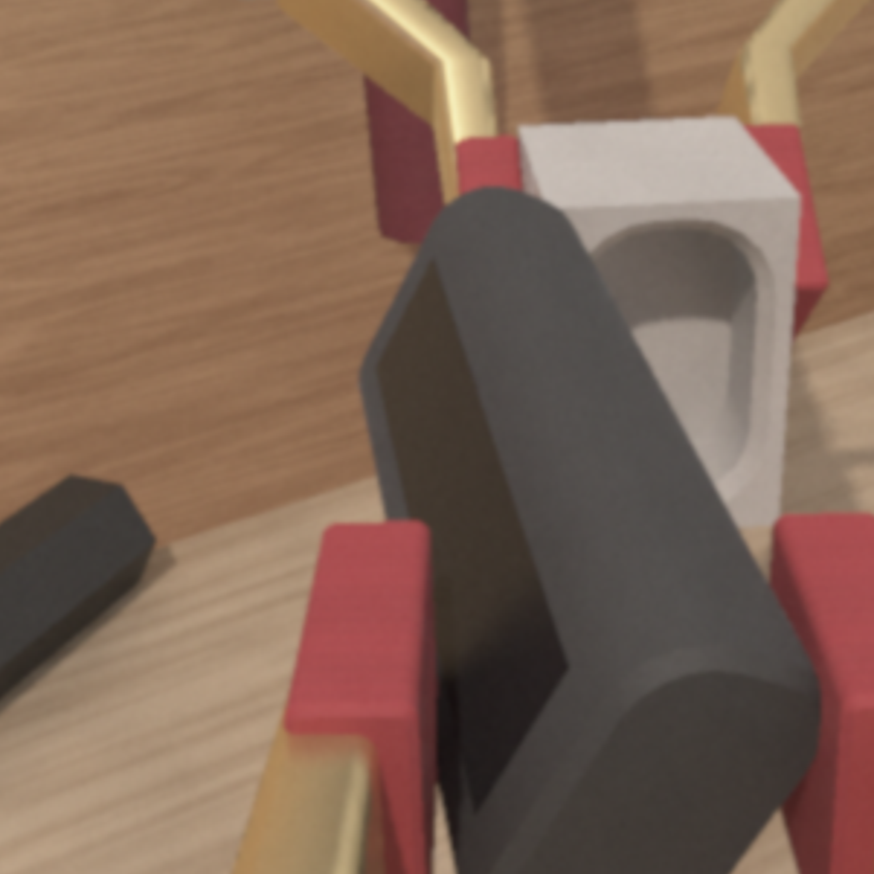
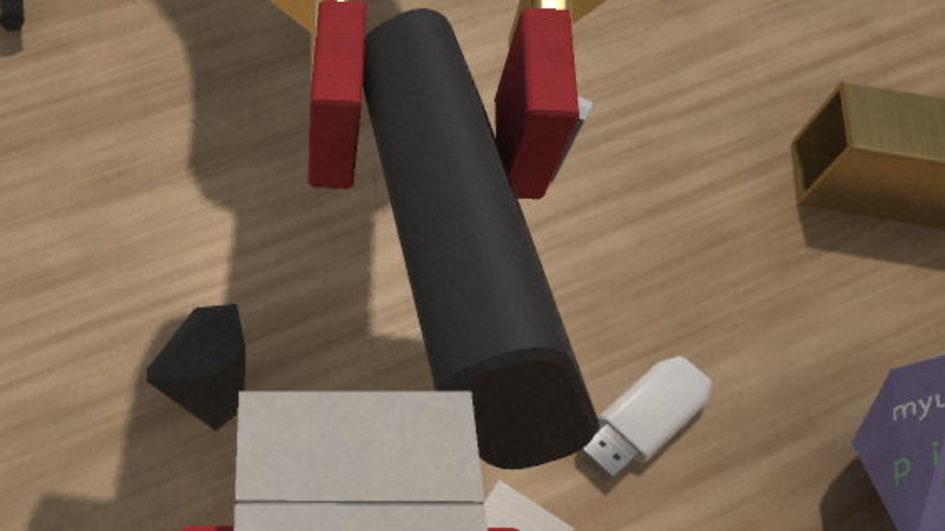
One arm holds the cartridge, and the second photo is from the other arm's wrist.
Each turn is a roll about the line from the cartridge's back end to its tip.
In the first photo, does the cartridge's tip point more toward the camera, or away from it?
Away
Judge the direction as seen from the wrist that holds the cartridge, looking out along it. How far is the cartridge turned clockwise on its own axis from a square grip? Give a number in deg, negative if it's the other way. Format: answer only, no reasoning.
28.2
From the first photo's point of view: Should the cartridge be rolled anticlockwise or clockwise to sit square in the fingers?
Anticlockwise
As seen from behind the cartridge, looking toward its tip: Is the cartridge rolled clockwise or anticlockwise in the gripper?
Clockwise
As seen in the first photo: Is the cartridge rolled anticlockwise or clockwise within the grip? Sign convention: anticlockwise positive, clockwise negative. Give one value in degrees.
-28.2
